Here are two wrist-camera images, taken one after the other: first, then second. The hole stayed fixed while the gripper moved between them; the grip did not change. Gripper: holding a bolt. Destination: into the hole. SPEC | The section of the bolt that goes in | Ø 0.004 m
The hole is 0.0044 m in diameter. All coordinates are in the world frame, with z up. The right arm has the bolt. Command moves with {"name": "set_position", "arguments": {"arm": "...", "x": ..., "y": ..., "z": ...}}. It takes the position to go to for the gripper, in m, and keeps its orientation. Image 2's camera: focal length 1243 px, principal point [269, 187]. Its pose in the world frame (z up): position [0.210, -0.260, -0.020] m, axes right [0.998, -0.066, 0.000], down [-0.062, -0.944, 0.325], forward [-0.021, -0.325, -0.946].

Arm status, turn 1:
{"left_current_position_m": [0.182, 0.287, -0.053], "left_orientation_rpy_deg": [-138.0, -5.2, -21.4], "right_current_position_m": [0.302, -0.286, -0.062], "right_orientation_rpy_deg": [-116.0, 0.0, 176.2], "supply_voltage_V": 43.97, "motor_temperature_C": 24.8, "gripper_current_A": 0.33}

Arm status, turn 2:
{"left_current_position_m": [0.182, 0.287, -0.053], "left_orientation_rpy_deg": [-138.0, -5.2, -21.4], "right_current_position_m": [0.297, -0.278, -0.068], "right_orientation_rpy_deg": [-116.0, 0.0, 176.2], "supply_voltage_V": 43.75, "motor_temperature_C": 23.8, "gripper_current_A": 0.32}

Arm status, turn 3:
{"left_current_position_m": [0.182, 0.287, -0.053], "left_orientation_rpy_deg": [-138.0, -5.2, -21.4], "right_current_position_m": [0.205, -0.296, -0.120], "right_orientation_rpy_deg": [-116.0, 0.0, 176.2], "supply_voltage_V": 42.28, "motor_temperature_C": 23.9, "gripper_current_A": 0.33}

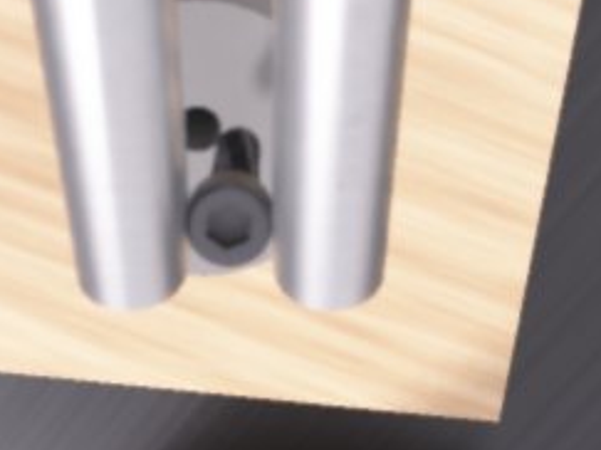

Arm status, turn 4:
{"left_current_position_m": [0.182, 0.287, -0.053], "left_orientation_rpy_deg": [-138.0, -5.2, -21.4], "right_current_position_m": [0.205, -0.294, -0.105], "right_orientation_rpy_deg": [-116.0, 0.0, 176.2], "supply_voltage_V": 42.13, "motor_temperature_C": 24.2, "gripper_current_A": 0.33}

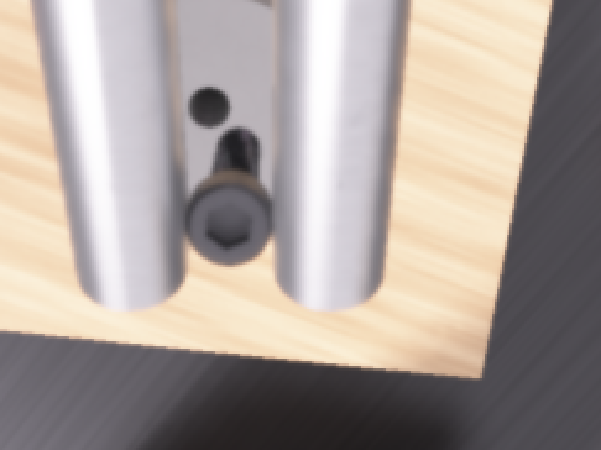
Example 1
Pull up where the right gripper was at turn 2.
[0.297, -0.278, -0.068]
